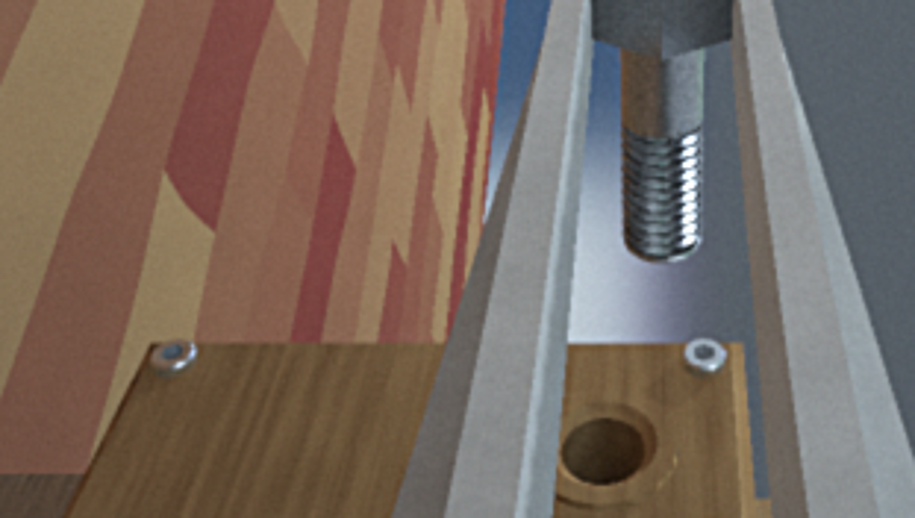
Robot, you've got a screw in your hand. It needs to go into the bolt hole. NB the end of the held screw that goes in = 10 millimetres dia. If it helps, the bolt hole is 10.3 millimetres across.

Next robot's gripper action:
Move the screw 7 mm left and 13 mm toward the camera. Then slide it straight in.
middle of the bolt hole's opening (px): [603, 442]
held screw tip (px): [661, 239]
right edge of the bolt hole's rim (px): [645, 441]
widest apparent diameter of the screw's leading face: 77 px
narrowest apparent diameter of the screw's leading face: 50 px
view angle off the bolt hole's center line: 43°
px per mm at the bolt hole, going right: 8.3
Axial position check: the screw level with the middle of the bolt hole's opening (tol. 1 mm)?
no
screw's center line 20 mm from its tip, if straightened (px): [661, 102]
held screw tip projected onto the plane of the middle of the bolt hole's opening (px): [661, 364]
